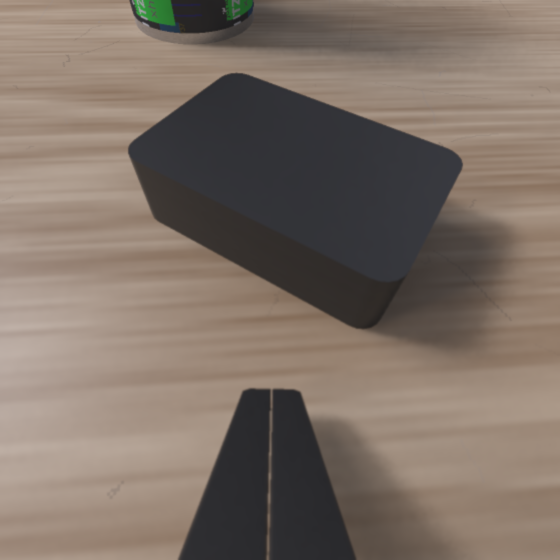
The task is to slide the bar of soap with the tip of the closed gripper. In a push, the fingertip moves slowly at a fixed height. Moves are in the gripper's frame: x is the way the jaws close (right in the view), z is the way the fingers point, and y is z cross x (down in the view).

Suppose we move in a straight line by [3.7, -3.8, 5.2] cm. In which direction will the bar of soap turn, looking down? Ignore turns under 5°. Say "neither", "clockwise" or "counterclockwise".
counterclockwise

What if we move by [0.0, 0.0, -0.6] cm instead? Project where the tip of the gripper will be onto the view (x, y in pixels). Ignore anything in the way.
[271, 412]
